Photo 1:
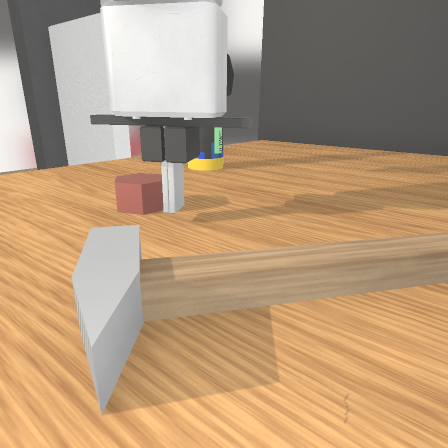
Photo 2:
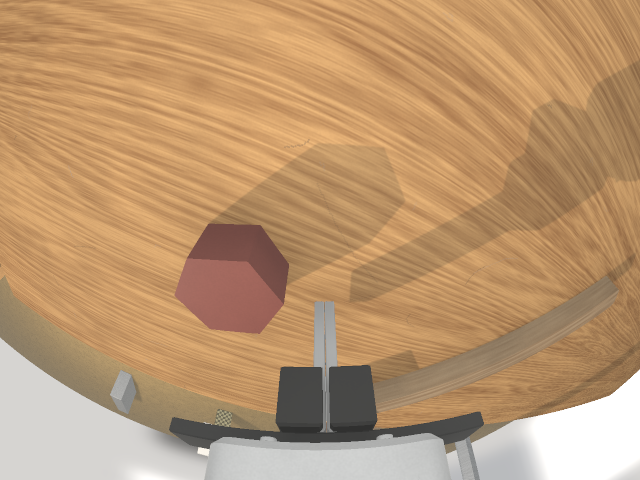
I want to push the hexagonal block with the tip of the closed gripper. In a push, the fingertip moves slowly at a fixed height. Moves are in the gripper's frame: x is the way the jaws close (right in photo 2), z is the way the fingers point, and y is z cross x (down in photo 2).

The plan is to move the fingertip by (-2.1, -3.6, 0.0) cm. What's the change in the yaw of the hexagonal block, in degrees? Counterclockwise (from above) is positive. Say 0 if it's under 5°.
32

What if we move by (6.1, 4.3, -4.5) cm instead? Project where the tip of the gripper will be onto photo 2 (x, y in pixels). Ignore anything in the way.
(441, 420)

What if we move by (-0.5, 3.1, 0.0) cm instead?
(315, 350)
